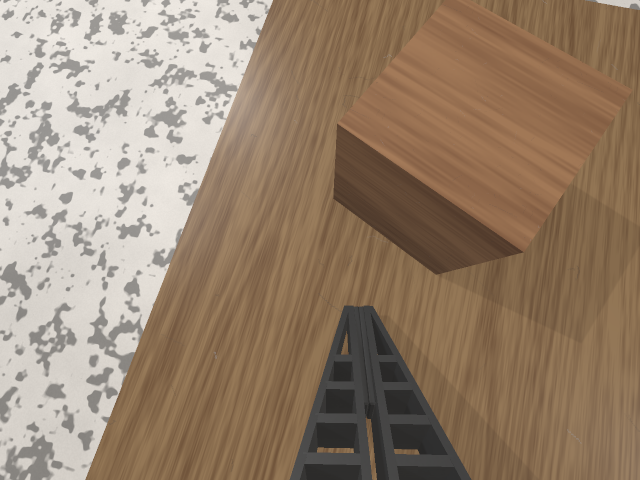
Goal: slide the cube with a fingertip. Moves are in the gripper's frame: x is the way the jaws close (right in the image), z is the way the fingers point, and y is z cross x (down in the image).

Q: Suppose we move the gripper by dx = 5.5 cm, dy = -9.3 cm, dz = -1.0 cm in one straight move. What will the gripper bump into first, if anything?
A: The cube
